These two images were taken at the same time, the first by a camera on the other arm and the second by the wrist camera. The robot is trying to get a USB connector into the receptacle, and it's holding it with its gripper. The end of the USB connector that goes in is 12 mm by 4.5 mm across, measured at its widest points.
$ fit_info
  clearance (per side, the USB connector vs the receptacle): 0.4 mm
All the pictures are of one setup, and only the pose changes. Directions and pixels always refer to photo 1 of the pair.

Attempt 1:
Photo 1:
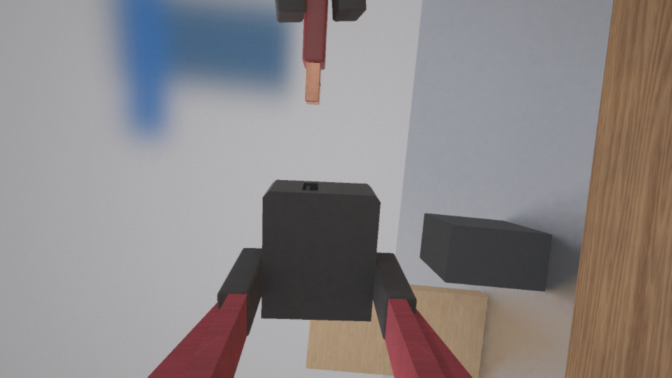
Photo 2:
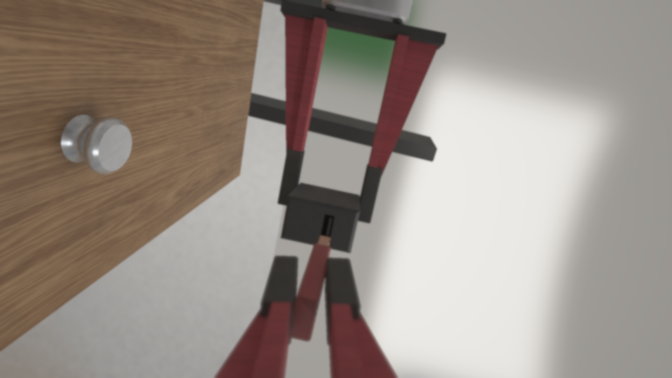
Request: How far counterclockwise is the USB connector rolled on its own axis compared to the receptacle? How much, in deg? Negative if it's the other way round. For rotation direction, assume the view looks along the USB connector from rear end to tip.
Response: -1
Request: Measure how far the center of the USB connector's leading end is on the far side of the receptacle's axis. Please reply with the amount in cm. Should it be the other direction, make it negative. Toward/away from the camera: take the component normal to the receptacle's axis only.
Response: +0.17
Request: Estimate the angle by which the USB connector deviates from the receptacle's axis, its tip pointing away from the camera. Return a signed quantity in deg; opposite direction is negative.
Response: -4
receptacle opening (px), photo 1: (310,186)

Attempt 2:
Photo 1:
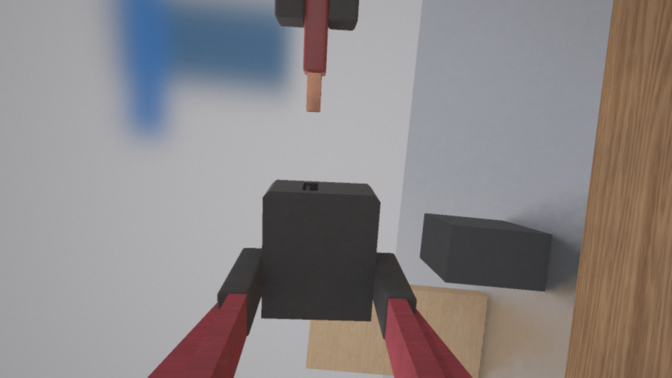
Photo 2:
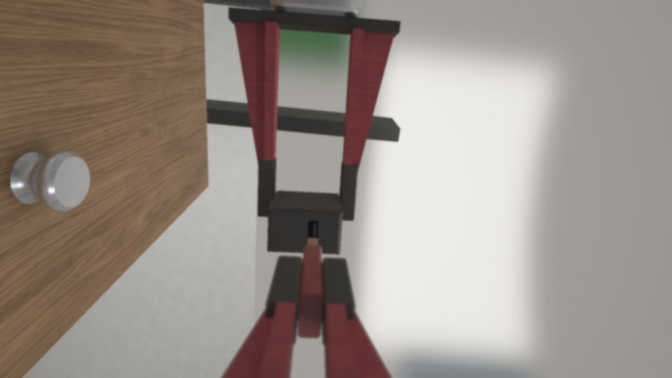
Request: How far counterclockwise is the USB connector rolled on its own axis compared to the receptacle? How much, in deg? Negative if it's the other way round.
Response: 0
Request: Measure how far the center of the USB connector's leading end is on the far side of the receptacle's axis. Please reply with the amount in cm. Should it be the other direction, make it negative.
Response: 0.00
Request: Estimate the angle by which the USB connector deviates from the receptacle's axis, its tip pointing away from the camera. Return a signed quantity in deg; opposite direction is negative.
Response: 0
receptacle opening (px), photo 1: (310,186)
